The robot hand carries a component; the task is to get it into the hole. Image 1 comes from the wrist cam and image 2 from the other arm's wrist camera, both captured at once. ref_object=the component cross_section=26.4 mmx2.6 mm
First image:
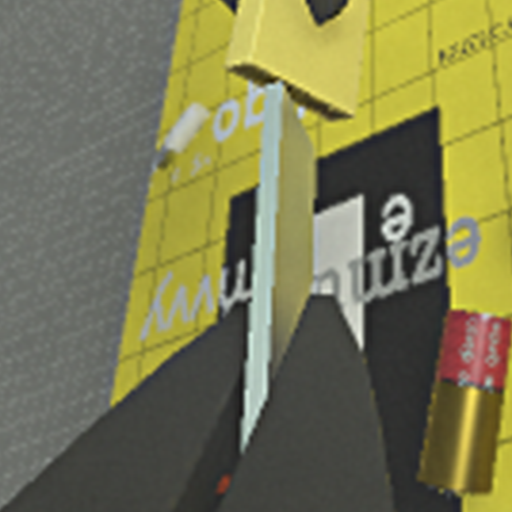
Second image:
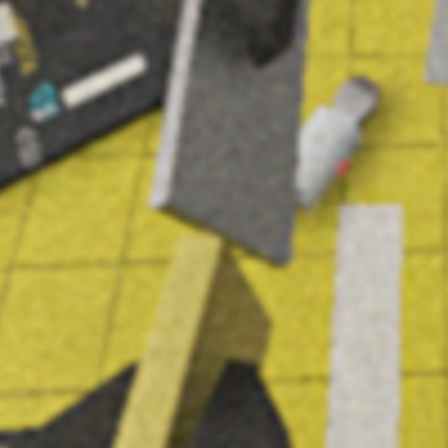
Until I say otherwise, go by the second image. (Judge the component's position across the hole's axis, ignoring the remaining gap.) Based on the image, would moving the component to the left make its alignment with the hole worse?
Yes

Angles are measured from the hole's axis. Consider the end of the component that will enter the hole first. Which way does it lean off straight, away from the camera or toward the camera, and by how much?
Toward the camera, 3°

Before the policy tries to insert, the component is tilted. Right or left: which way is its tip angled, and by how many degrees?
Right, 9 degrees
